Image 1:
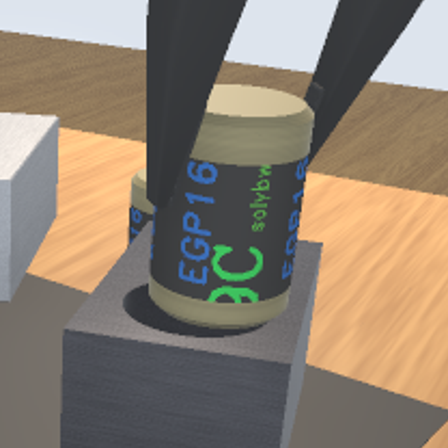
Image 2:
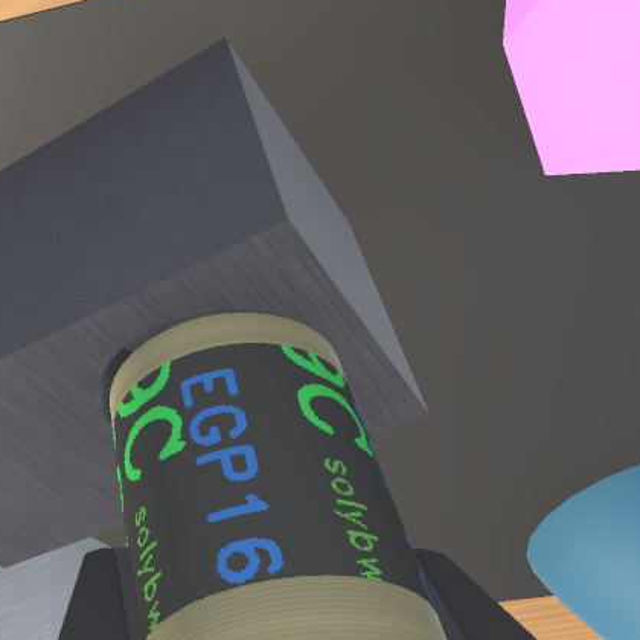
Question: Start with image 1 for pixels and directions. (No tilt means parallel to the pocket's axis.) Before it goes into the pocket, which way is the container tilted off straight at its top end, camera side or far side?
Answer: Camera side
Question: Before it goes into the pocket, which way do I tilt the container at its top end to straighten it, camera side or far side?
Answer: Far side
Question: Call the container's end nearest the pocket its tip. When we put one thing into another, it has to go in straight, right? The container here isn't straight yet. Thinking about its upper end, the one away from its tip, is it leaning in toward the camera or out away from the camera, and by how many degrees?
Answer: In toward the camera, 2 degrees.
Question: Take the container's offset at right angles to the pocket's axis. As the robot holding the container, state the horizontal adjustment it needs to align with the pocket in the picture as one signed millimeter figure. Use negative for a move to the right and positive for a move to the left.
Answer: +5.1 mm
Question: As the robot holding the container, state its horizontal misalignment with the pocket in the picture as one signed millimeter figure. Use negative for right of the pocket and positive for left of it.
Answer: -5.1 mm
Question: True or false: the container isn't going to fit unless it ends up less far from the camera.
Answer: False
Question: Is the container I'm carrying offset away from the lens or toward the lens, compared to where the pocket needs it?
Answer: It's offset toward the lens.
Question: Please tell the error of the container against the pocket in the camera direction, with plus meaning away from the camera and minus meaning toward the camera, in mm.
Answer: -4.2 mm
